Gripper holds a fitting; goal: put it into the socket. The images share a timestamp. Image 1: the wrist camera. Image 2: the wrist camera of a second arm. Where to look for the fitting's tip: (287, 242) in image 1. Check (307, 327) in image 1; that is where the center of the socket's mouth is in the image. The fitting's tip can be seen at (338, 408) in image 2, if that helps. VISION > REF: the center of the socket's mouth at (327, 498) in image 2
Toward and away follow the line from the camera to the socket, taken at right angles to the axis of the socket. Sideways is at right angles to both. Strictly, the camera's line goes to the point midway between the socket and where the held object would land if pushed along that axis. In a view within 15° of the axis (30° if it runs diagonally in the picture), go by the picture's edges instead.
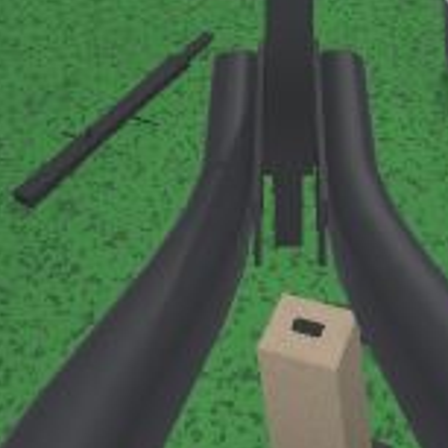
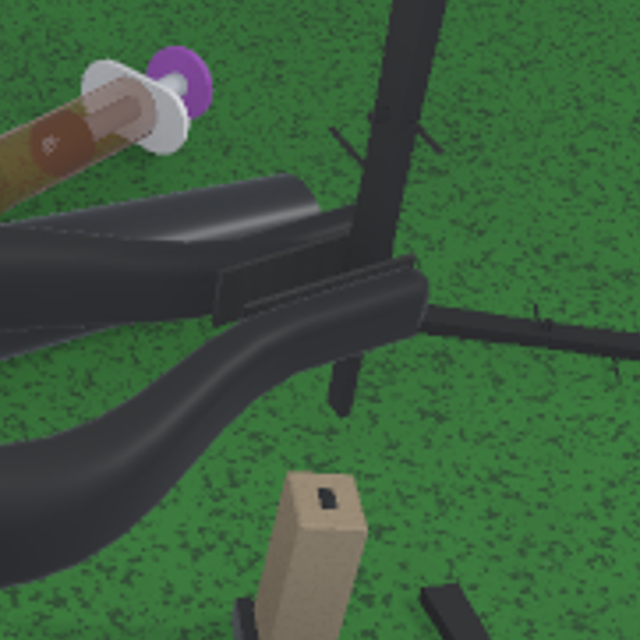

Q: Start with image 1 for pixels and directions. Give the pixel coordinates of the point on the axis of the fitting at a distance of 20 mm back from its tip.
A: (288, 126)

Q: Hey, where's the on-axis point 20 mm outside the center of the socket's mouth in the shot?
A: (292, 208)

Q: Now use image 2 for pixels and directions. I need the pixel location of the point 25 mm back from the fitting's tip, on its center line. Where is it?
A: (365, 273)

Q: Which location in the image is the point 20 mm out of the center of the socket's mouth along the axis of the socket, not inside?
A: (356, 386)

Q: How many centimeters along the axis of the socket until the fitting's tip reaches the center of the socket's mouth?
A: 1.6 cm

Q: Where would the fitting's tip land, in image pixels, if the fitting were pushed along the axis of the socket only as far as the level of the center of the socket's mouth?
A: (315, 495)

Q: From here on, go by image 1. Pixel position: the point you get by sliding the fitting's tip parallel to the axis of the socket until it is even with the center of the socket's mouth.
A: (300, 335)

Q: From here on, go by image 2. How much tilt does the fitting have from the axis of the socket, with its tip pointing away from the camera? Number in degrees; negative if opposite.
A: +9.7

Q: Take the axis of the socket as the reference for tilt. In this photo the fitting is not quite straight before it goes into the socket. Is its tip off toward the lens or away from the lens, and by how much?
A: Away from the lens, 9.7°

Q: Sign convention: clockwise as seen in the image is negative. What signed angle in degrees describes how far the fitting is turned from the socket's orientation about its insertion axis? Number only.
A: 22.0

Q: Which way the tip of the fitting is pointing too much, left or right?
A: It points too much to the right.

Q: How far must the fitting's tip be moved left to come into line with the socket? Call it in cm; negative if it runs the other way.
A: -0.2

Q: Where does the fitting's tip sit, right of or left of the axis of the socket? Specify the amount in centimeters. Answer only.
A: 0.2 cm left

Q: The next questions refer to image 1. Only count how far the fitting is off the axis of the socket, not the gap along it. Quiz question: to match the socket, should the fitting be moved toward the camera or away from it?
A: Away from it

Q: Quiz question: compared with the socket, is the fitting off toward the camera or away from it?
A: Toward it

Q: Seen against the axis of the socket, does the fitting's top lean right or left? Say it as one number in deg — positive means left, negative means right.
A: -5.3
